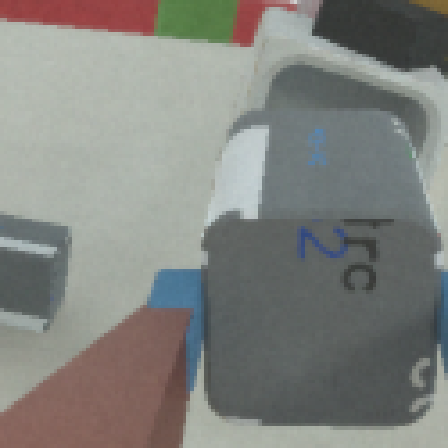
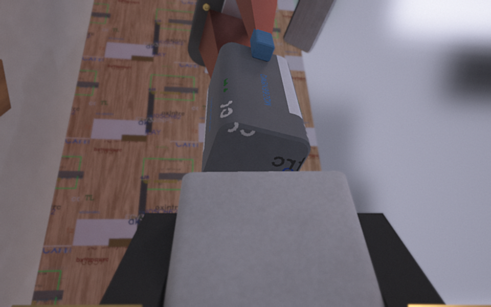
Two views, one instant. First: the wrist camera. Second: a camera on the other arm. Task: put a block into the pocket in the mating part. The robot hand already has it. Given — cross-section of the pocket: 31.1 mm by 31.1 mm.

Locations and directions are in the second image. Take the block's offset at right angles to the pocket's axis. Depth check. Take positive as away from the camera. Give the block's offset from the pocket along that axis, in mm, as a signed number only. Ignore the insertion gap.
+4

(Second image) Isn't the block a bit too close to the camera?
No

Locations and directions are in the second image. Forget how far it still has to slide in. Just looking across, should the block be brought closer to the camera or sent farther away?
closer

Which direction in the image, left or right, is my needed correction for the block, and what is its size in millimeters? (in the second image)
Right, 1 mm

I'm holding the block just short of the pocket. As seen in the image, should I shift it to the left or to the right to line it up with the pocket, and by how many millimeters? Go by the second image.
To the right, 1 mm

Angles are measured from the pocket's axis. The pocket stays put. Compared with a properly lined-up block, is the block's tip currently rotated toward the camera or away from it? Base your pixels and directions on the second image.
The tip is rotated 2° toward the camera.

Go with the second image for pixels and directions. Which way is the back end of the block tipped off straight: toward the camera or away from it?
The back end is tipped away from the camera.
